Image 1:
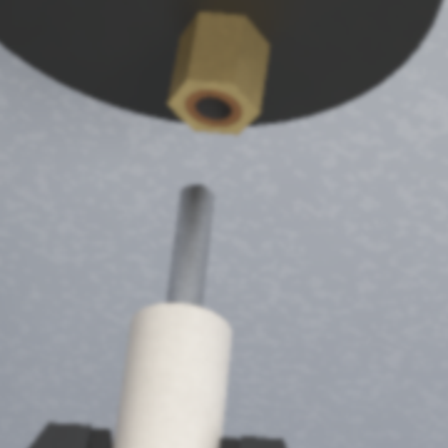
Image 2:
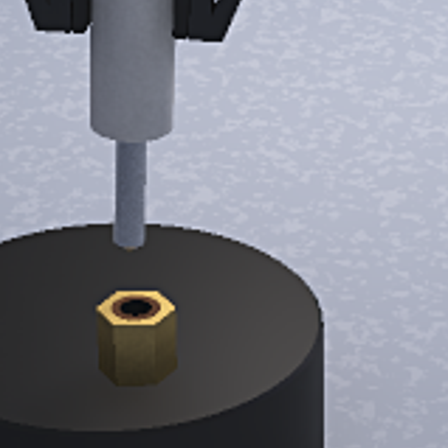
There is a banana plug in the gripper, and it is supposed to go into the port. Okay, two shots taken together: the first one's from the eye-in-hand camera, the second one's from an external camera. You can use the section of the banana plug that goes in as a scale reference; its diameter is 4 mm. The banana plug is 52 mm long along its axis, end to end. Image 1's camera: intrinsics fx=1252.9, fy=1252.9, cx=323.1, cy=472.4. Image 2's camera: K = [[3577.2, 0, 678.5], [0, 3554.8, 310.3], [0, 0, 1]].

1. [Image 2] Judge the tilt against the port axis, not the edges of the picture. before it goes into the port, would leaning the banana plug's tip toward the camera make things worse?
yes

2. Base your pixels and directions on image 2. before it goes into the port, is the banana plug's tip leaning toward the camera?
yes

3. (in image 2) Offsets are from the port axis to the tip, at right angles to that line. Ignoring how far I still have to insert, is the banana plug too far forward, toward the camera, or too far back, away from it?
It's too far forward.

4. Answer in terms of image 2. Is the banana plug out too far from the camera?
No

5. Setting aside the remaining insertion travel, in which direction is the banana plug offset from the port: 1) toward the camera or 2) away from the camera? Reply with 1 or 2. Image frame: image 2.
1

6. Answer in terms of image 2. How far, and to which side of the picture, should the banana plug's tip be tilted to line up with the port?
3° to the right

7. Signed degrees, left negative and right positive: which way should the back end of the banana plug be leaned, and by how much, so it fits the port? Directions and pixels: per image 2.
-3°
